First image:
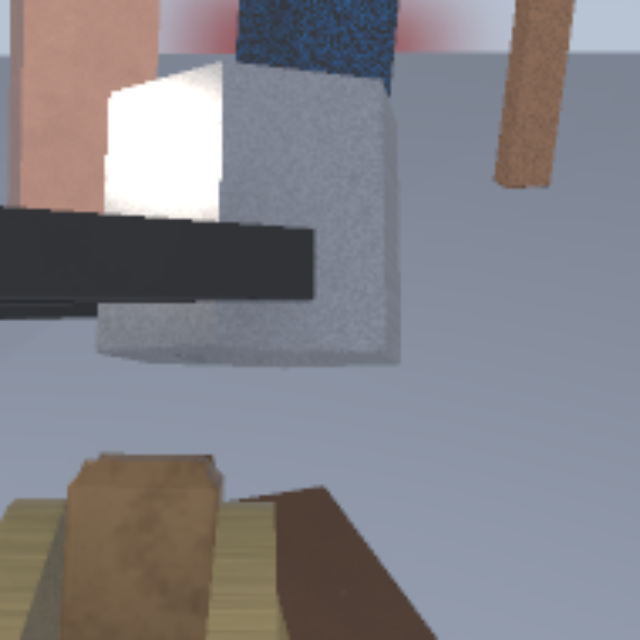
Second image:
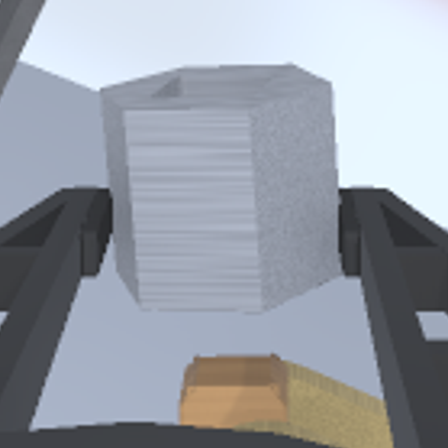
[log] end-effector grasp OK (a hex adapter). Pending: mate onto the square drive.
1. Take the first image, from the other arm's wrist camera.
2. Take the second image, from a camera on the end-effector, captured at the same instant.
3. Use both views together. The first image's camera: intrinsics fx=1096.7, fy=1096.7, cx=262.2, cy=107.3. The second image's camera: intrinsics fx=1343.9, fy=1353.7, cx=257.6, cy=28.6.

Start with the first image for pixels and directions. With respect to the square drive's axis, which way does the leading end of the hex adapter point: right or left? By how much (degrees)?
0 degrees
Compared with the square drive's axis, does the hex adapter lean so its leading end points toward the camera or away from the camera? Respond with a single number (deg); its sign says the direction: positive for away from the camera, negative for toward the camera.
-2
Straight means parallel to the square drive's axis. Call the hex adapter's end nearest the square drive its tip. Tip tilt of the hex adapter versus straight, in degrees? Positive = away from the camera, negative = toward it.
-2°
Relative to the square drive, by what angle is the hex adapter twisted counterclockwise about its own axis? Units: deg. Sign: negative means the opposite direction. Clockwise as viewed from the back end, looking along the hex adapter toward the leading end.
-12
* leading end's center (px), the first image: [255, 359]
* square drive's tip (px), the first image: [151, 457]
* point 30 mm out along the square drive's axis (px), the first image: [163, 128]
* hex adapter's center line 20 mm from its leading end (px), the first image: [258, 147]
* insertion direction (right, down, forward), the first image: [-0.01, 0.97, -0.24]
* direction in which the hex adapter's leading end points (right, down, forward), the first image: [-0.02, 0.96, -0.28]
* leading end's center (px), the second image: [227, 274]
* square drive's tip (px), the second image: [234, 370]
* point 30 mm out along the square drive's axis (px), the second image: [226, 123]
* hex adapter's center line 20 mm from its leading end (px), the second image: [216, 117]
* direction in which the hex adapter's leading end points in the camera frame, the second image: [0.07, 0.98, 0.16]
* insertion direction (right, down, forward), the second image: [0.03, 0.99, 0.16]
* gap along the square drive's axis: 9 mm
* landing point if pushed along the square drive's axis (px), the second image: [229, 340]
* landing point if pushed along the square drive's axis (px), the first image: [253, 458]
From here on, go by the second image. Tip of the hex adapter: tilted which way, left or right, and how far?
2° to the right
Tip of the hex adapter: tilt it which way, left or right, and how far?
2° to the left
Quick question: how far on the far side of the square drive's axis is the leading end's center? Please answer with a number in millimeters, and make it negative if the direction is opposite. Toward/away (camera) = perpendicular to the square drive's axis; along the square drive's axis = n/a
+9
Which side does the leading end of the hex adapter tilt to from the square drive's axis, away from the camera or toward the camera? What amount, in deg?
0 degrees
